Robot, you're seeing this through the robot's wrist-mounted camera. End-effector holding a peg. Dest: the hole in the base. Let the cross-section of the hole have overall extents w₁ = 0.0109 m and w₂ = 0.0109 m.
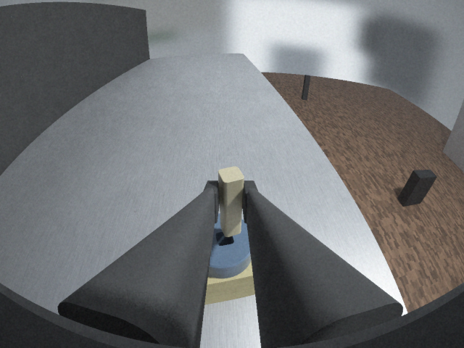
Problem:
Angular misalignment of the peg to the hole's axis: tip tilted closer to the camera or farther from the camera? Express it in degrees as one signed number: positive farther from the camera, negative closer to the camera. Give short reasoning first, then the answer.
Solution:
If it were straight, the peg would be seen about 36° from end-on
It's seen about 36° from end-on
Its tail end leans 36 - 36 = 0°
=> 0

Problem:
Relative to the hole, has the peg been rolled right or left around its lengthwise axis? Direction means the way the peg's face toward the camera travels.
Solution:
right

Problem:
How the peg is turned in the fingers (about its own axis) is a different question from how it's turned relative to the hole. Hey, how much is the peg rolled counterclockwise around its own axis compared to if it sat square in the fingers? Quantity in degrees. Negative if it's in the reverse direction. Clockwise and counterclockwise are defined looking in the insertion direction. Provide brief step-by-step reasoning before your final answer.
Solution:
Across its tip, its midline runs from (222, 231) to (238, 226)
Square in the fingers, that would run from (222, 229) to (239, 229)
So it's rolled about 21° counterclockwise
=> 21

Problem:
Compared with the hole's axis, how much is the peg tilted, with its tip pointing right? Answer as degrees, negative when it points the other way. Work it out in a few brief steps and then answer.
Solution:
Tip at (230, 229)
30 mm back along its center line: (230, 194)
If it were straight, that would be at (230, 194)
The difference has a component of 0.0 px right
At about 1.92 px/mm, that's 0.0 / 1.92 = 0.0 mm
Its tail end leans asin(0.0 / 30) = 0° that way
=> 0

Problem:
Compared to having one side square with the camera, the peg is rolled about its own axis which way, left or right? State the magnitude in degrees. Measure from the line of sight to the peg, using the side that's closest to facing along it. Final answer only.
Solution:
right, 21°

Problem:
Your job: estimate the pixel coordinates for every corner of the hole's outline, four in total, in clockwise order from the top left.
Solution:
(214, 233), (230, 230), (234, 243), (218, 246)

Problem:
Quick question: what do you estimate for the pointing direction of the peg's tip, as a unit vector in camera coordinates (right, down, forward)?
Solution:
[-0.01, 0.78, 0.63]

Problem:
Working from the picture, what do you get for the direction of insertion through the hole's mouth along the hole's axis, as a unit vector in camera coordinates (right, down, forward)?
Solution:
[-0.01, 0.78, 0.63]

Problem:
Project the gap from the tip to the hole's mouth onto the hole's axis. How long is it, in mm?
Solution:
9.0 mm

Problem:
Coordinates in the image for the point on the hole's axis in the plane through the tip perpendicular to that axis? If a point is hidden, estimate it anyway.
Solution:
(224, 230)

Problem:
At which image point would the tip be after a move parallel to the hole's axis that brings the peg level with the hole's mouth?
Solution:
(230, 237)

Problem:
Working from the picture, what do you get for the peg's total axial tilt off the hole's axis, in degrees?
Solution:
0°
